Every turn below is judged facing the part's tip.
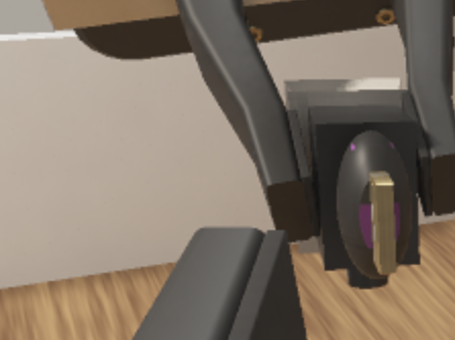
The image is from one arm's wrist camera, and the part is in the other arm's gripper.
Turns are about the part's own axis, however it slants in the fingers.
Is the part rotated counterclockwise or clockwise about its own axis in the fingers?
clockwise

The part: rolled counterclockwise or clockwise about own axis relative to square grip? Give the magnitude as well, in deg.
clockwise, 8°
